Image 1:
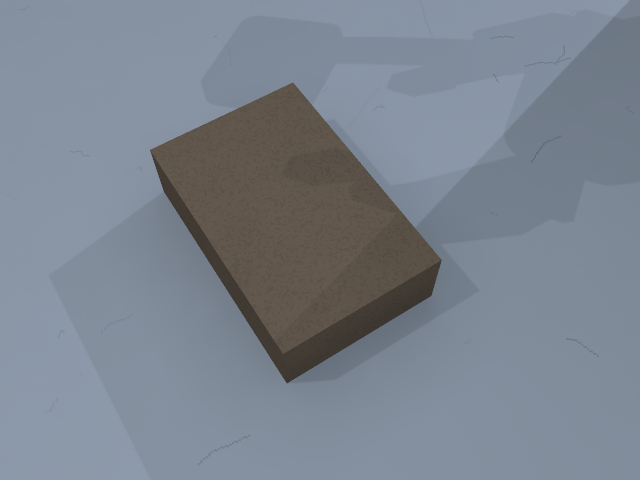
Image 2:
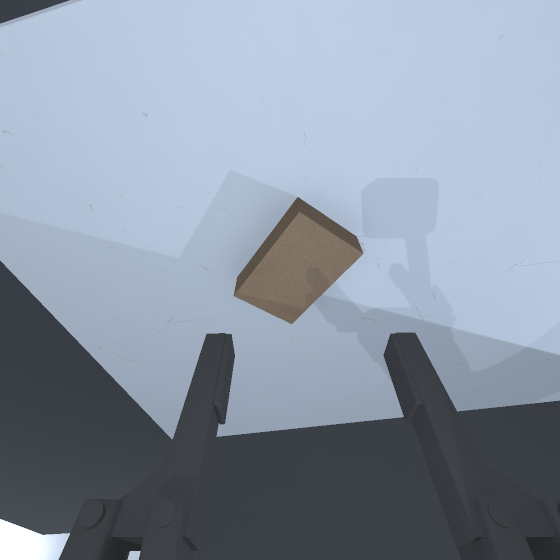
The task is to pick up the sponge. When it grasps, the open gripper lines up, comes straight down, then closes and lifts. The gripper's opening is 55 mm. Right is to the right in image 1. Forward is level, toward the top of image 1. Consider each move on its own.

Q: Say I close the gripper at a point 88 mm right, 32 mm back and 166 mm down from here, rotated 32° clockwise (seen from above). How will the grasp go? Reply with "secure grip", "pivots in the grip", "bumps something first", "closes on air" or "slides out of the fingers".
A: bumps something first

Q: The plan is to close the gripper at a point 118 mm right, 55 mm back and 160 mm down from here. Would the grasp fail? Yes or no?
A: Yes

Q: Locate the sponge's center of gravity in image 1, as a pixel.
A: (290, 222)

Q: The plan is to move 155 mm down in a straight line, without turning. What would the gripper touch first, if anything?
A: Nothing
